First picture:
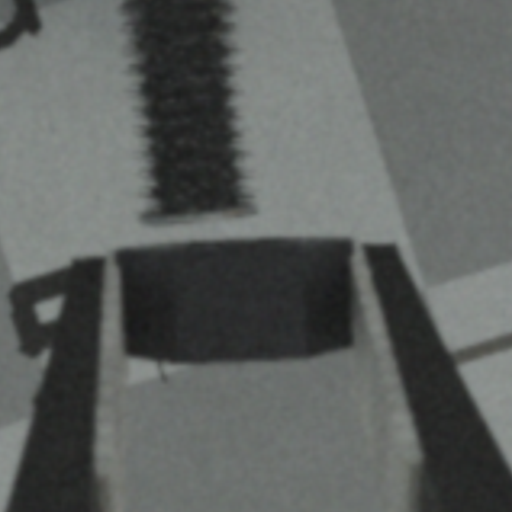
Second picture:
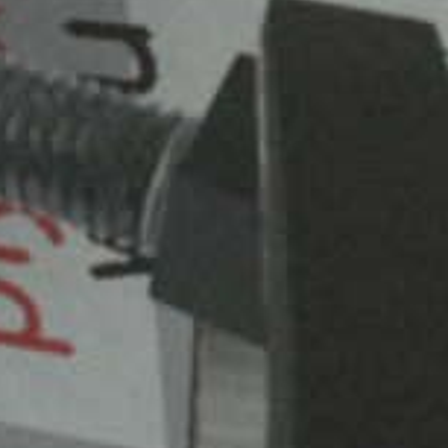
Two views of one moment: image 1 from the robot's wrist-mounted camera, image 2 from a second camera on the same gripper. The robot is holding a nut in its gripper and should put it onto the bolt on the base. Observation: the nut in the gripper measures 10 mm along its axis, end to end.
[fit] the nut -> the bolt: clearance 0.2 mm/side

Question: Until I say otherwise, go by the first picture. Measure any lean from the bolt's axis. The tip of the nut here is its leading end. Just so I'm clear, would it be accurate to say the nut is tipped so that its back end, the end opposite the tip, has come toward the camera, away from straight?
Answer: Yes
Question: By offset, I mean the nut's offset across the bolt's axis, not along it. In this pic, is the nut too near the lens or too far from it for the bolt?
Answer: Too near
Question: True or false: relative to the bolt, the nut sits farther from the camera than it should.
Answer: False
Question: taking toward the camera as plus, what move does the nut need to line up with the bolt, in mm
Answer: -0.9 mm
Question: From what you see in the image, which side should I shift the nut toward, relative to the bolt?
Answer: The left
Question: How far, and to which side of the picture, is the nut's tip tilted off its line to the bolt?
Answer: 3.1° to the right
